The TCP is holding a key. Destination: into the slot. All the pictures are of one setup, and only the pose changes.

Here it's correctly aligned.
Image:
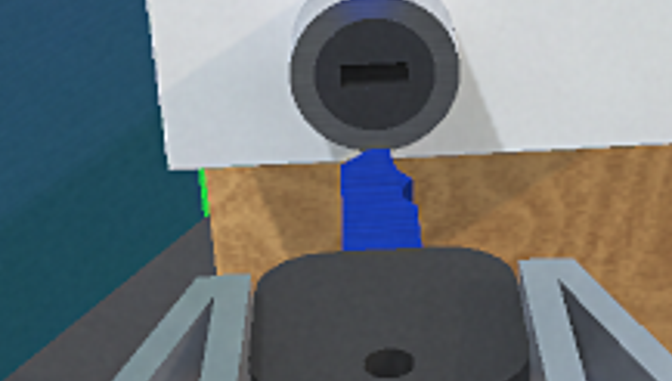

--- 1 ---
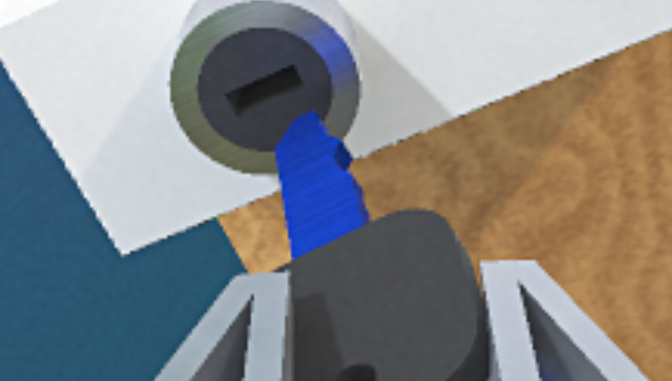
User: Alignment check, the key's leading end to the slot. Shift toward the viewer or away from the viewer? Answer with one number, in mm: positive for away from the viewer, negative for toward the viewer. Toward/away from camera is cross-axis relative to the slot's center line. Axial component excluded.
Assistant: -1.3

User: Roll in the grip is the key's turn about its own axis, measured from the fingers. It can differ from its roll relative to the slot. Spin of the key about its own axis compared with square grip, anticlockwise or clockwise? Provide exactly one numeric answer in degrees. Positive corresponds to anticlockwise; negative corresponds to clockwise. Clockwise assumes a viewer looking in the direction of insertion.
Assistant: 24.5

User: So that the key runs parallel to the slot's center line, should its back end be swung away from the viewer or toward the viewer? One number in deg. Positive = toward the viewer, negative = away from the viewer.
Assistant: 8.4

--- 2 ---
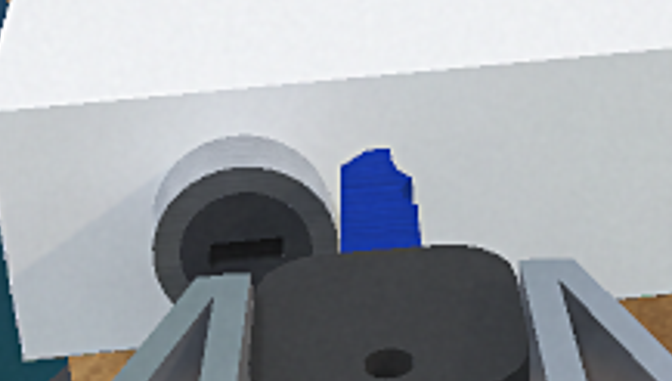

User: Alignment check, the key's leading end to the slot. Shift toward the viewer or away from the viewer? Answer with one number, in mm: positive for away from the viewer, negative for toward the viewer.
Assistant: 7.2

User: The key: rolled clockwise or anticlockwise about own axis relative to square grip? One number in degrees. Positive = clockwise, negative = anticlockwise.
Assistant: -1.9

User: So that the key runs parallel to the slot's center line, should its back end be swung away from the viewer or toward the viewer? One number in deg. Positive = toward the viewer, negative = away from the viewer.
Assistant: 2.9

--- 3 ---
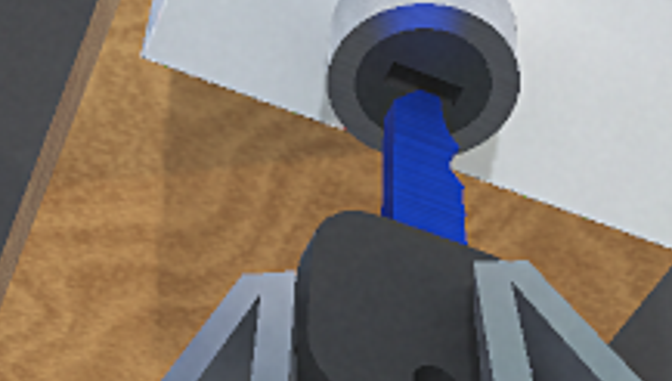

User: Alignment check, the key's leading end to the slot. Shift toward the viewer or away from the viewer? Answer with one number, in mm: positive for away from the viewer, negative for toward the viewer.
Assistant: 0.0

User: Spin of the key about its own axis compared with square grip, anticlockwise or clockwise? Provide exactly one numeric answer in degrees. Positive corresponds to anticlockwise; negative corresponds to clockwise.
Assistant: -26.6

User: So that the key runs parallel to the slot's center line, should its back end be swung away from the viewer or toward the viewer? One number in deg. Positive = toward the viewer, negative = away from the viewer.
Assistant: 0.0

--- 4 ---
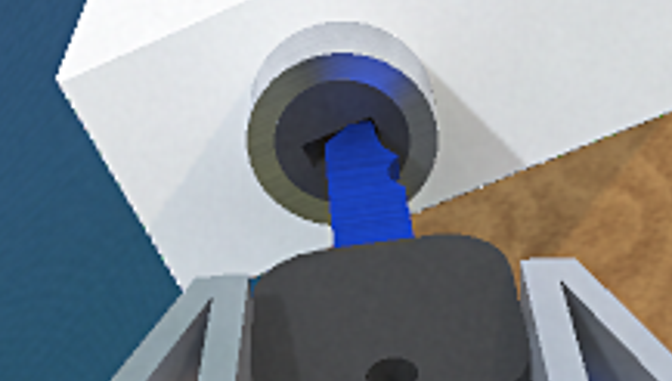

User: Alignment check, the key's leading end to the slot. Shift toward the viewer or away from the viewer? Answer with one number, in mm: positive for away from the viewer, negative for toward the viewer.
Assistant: 1.2

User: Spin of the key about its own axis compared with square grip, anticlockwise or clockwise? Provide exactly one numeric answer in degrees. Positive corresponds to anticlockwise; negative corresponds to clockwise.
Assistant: 3.9

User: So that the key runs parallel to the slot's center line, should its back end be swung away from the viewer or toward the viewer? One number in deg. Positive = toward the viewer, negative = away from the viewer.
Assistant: 6.3

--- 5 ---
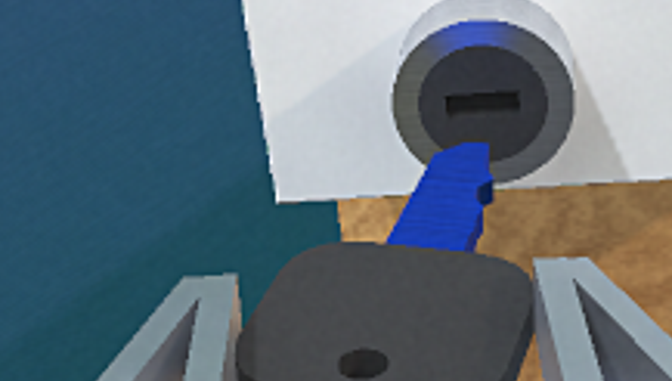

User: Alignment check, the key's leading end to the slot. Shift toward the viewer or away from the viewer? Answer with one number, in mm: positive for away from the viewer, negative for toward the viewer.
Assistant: -0.1

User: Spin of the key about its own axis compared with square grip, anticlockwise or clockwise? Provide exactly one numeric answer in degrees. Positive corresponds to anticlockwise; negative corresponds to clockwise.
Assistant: 0.8

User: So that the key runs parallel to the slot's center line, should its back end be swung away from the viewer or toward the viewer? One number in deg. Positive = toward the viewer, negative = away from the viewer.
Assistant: 2.0
